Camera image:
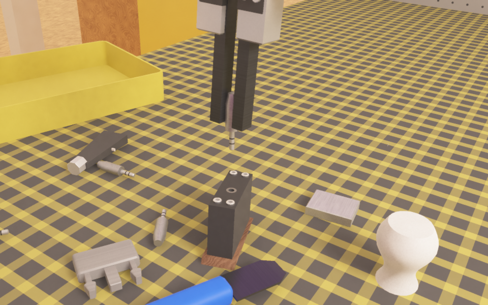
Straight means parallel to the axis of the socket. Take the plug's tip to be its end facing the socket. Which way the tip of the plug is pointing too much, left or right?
It points too much to the right.
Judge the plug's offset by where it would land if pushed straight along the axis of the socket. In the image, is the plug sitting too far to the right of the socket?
No
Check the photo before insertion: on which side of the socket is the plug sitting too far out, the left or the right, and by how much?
The left, 1.2 mm
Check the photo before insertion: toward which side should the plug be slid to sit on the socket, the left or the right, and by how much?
The right, 1.2 mm
